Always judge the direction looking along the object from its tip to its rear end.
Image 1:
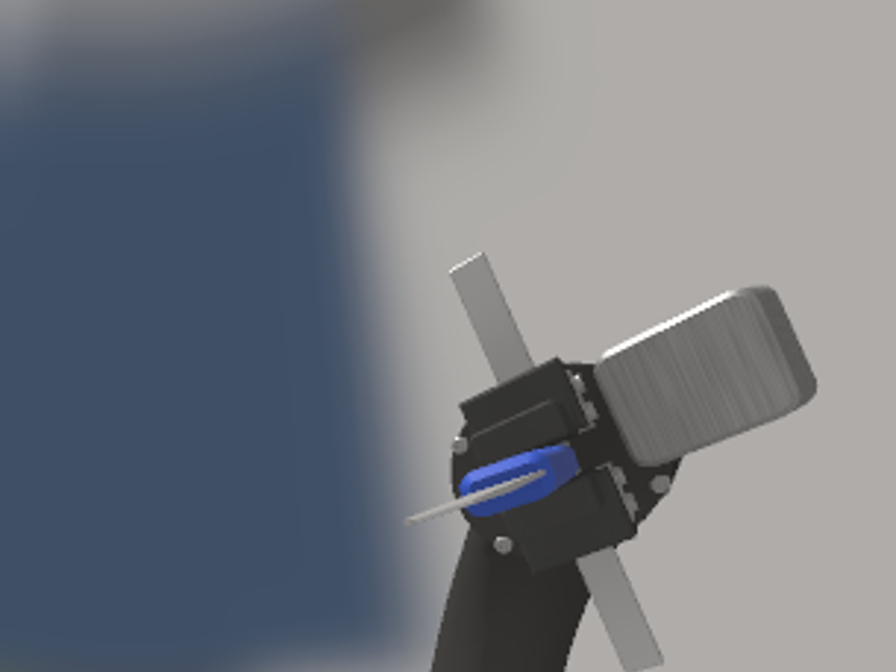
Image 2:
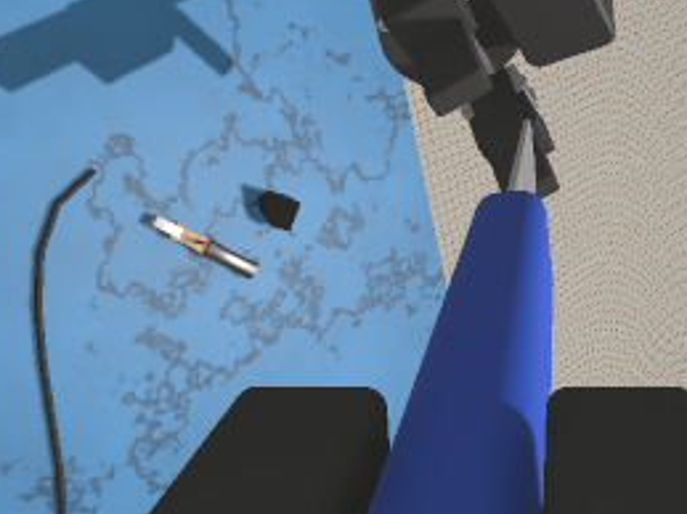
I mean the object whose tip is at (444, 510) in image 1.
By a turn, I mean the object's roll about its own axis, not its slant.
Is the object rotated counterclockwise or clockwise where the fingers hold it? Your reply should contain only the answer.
clockwise
